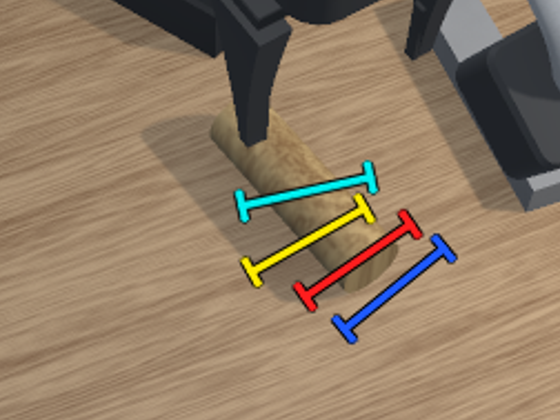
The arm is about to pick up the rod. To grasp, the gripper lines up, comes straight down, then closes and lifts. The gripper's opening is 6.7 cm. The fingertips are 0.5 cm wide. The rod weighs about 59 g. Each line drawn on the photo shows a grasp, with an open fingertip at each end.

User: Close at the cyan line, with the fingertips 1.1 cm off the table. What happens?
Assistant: It's held firmly, and lifts cleanly.
